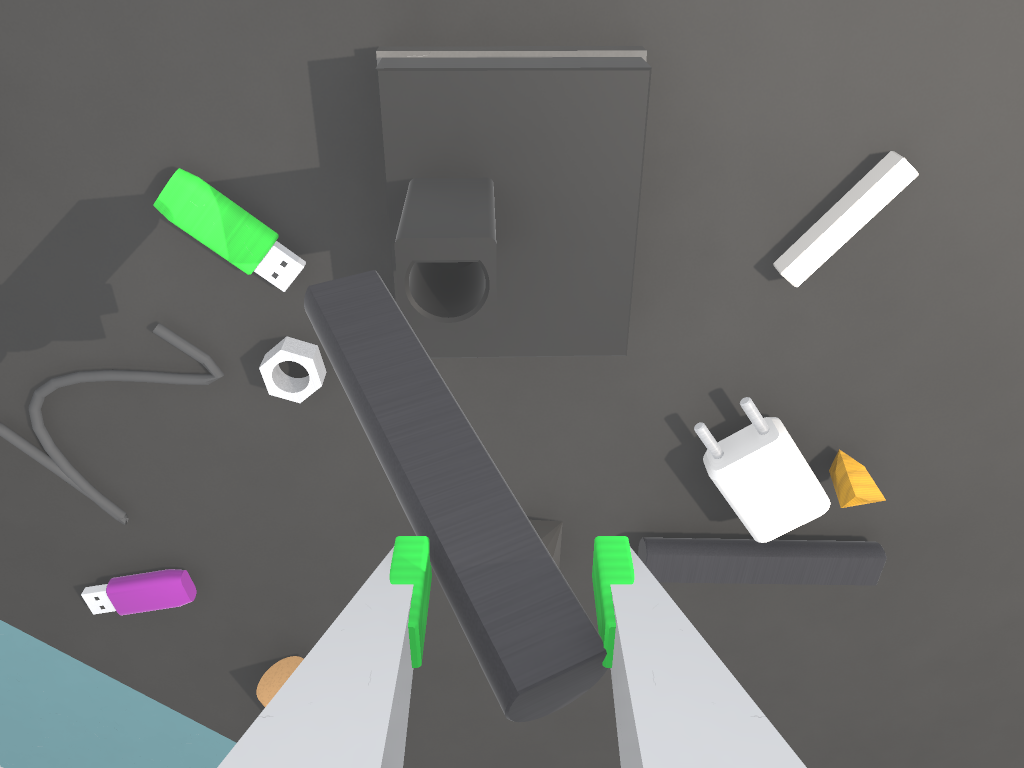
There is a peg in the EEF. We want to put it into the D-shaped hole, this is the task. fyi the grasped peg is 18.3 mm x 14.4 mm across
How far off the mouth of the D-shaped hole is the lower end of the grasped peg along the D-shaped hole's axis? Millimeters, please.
16.6 mm
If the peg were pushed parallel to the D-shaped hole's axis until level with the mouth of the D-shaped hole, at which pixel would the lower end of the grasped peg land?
(353, 266)
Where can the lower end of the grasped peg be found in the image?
(343, 295)
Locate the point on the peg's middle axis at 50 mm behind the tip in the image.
(431, 453)
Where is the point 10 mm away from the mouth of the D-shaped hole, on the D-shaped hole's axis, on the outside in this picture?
(445, 302)
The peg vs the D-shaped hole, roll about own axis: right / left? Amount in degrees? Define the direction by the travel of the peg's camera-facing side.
Left, 0.2°
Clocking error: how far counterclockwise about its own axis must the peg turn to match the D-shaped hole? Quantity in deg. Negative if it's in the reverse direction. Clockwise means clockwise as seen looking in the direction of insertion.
-0.2
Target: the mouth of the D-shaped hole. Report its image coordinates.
(447, 284)
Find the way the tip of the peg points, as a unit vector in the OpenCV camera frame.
[-0.45, -0.66, 0.60]
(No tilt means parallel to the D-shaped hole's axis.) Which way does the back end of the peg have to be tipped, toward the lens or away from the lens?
Toward the lens
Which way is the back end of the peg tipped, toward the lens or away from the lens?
Away from the lens
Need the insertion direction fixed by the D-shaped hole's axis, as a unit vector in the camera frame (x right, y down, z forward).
[-0.03, -0.52, 0.86]
